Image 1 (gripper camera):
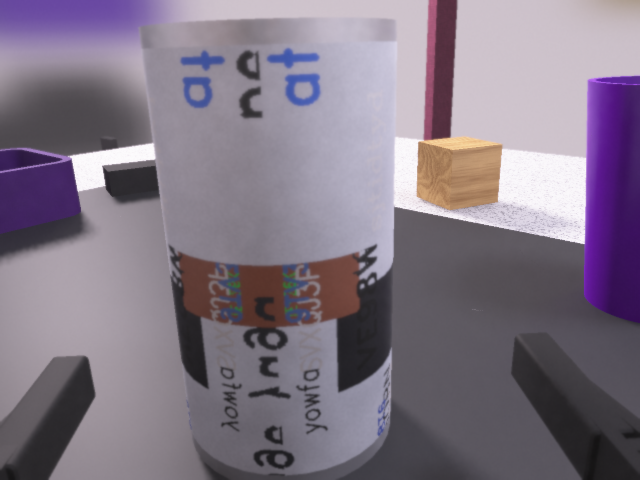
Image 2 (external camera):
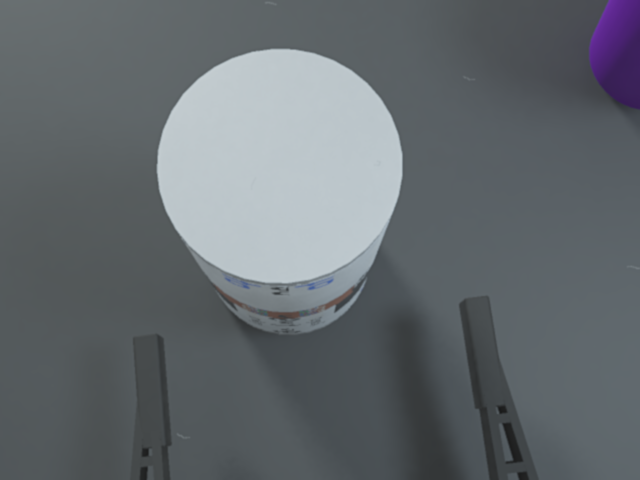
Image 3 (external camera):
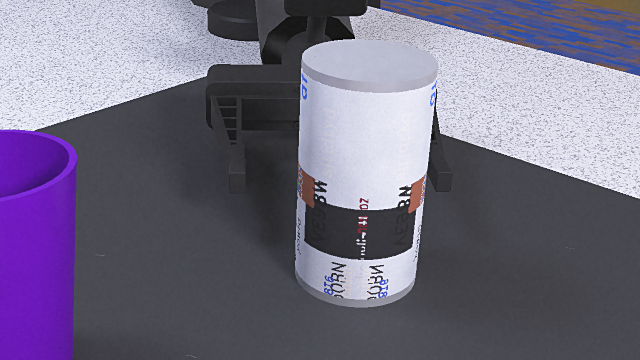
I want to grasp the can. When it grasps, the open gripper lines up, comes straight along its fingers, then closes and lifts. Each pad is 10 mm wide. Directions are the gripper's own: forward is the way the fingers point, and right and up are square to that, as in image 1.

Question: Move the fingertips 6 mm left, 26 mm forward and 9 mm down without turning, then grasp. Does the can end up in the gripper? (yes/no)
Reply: yes

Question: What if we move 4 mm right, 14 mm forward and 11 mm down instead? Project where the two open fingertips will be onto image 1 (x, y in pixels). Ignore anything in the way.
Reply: [132, 379] and [505, 360]
